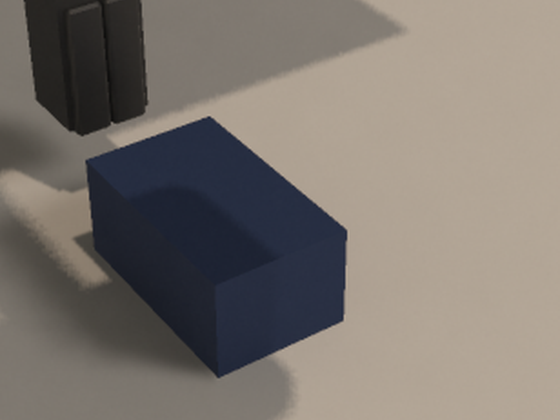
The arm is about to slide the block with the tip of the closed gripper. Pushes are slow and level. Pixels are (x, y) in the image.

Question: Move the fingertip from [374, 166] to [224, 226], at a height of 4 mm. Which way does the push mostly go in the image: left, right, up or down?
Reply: left

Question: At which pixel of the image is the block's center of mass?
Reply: [213, 240]

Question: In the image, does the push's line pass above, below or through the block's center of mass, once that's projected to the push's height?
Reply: Above it

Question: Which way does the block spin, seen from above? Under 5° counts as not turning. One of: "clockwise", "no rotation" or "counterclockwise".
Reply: counterclockwise
